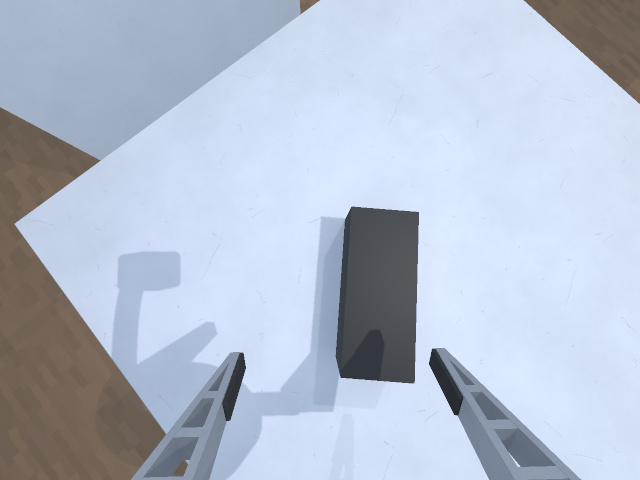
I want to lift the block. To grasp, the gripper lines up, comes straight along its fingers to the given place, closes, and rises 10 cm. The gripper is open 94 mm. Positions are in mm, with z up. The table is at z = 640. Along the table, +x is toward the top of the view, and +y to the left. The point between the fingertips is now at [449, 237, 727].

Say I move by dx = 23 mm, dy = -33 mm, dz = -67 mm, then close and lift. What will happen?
It's held firmly, and lifts cleanly.
